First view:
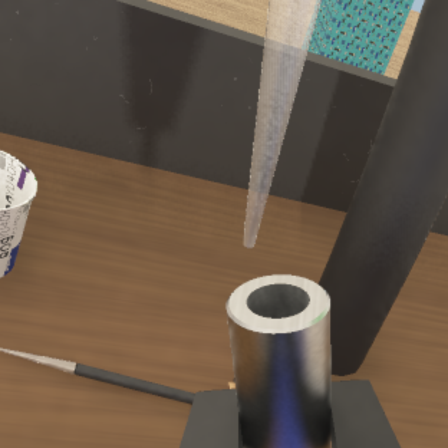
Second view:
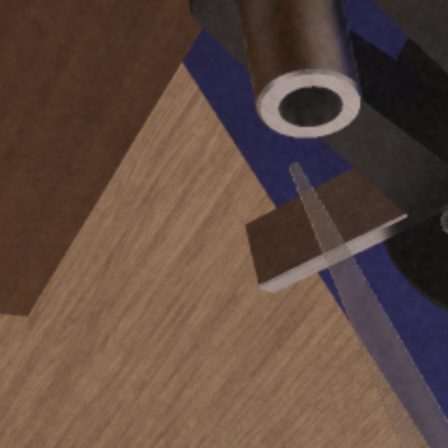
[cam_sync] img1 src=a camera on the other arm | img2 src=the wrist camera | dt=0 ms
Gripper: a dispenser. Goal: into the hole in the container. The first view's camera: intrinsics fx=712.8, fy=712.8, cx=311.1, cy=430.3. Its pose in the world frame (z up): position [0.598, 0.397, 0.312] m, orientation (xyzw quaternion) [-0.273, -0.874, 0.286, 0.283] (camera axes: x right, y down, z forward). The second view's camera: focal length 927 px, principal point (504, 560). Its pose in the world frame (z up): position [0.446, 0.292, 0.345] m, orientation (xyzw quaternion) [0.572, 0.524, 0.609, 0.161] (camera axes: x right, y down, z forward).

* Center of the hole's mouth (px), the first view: (278, 300)
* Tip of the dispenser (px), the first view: (248, 244)
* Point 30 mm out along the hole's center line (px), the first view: (262, 51)
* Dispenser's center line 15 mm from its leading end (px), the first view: (270, 127)
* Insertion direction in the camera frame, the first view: [0.02, 0.73, 0.68]
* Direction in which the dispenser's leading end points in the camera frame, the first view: [-0.23, 0.68, 0.69]
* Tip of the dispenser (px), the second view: (294, 166)
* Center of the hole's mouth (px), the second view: (310, 107)
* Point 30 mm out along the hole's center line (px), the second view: (353, 323)
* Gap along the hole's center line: 7.5 mm
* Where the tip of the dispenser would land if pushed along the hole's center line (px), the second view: (283, 113)
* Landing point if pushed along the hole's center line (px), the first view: (253, 295)

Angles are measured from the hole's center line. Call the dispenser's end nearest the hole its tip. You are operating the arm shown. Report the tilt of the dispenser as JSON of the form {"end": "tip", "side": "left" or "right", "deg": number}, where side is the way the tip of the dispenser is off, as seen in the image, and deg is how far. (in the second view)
{"end": "tip", "side": "left", "deg": 13}

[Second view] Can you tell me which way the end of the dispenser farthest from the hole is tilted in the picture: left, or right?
Right

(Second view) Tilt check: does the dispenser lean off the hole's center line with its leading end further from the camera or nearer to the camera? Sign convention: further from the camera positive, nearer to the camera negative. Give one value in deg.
5

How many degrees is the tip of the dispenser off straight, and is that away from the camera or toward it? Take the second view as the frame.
5°, away from the camera

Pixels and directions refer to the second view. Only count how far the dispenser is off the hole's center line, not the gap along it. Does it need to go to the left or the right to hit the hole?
right

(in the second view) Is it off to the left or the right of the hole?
left

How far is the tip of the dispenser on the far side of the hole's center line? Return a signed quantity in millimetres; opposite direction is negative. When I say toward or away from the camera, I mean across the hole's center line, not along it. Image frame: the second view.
0.6

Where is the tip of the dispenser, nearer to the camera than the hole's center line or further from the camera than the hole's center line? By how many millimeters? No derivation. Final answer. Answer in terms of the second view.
0.6 mm further
